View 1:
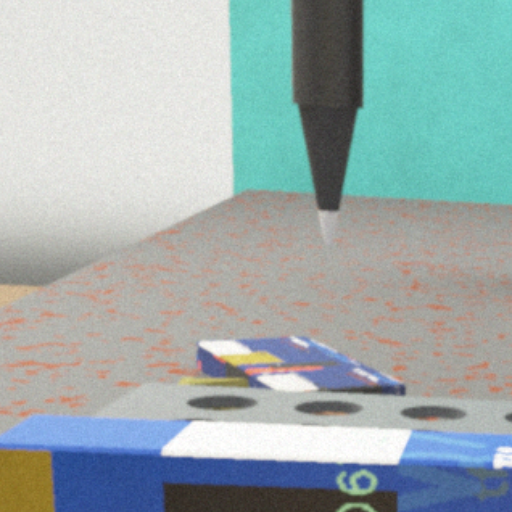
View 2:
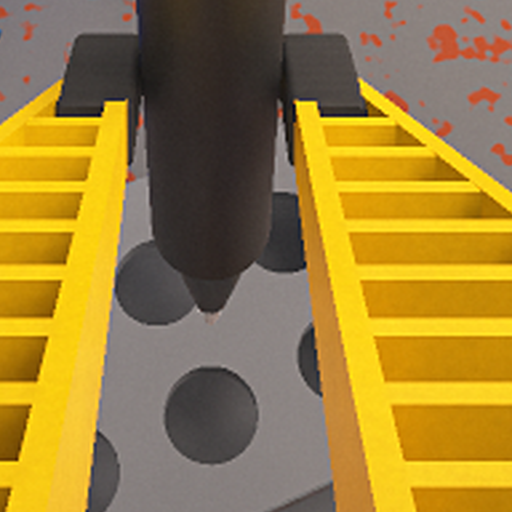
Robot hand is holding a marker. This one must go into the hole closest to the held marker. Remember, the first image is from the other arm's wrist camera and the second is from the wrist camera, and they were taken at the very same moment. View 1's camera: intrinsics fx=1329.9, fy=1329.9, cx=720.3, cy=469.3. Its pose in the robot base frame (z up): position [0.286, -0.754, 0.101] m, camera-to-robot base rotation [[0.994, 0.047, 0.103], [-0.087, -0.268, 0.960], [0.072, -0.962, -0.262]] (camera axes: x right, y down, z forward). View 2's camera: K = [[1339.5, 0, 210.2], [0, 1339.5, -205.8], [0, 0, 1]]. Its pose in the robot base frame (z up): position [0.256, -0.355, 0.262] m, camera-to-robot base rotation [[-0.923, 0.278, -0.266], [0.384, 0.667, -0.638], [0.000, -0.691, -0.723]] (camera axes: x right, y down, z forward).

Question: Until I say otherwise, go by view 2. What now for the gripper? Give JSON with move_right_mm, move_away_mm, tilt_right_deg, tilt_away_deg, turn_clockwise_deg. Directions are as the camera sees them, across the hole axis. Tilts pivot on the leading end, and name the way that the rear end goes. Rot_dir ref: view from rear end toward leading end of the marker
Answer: {"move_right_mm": 0.0, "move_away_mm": 0.1, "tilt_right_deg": 0, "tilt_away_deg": 0, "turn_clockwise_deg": 0}
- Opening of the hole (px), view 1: (329, 408)
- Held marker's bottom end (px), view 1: (328, 244)
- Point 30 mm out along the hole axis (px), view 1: (328, 285)
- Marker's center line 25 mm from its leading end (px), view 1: (328, 135)
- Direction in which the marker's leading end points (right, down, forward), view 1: [-0.07, 0.96, 0.26]
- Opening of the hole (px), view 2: (211, 414)
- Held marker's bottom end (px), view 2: (210, 320)
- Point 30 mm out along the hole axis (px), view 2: (211, 345)
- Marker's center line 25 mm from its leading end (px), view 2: (210, 245)
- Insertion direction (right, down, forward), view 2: [0.00, 0.69, 0.72]
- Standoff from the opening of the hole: 39.7 mm
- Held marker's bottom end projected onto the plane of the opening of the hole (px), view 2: (210, 414)
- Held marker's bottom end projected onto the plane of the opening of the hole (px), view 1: (329, 407)
